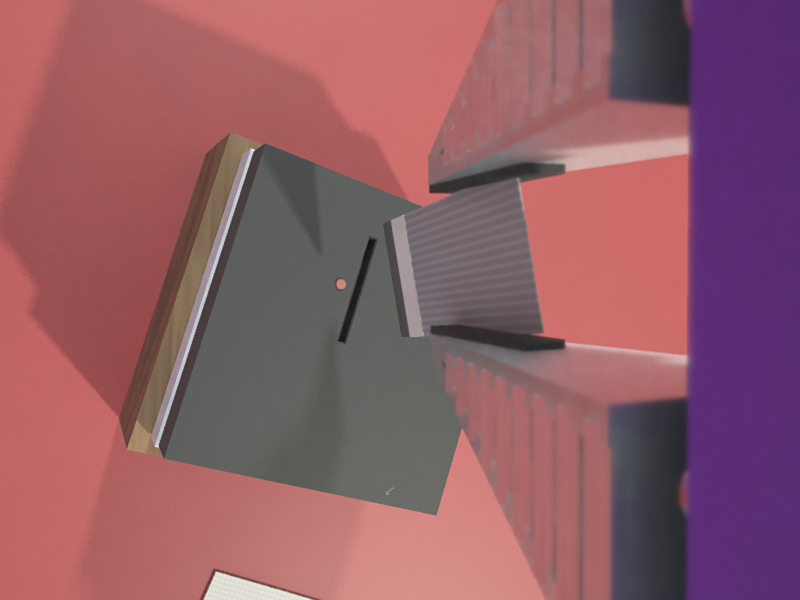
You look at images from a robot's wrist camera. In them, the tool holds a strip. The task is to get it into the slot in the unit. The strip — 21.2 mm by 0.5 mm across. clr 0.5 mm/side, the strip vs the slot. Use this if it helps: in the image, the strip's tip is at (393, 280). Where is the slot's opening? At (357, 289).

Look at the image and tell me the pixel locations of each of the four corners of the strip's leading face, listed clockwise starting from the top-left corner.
(383, 226), (385, 225), (403, 334), (401, 334)

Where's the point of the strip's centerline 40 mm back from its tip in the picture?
(503, 256)

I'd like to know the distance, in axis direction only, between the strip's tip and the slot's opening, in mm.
16.7 mm

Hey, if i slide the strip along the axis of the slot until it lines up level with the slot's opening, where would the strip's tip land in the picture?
(361, 278)

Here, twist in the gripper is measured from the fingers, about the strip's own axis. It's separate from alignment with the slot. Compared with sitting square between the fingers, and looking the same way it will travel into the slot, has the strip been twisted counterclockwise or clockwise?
counterclockwise

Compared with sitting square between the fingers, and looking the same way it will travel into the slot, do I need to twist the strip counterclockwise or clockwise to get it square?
clockwise

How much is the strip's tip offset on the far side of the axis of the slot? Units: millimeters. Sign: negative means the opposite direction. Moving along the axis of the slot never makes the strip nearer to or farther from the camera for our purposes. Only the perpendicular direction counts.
0.7

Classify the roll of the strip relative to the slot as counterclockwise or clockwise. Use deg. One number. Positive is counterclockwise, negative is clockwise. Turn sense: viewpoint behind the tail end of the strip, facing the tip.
26

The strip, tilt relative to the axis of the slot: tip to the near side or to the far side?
Far side

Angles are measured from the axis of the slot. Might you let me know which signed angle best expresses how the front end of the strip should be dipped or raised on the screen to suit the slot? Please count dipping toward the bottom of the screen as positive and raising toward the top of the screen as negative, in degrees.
-6°

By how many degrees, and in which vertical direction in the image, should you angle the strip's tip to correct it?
6° up
